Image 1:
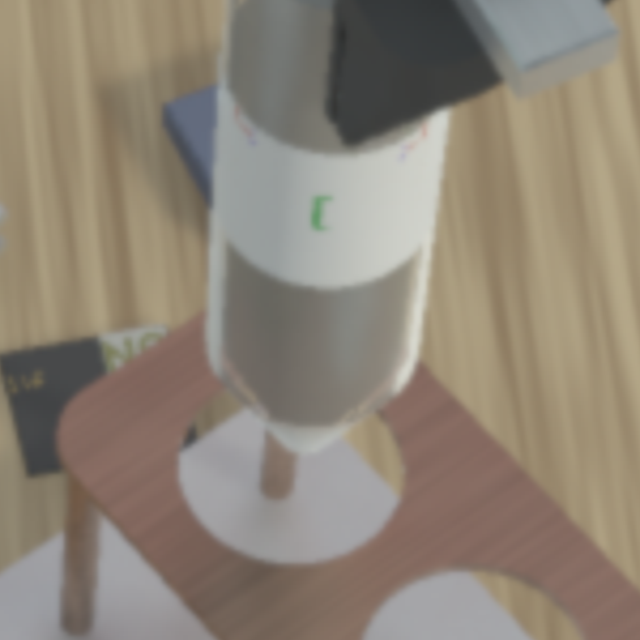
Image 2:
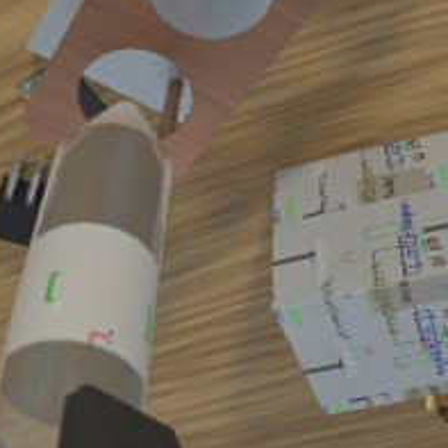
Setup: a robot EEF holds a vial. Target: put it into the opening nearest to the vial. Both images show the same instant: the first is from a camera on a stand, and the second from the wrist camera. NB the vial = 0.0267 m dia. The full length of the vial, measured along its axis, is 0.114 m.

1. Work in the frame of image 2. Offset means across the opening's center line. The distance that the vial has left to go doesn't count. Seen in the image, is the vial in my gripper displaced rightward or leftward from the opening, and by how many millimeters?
Leftward, 1 mm

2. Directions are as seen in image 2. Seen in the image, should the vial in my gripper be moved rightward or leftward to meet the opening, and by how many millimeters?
Rightward, 1 mm

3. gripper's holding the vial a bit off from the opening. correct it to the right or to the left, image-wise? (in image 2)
to the right
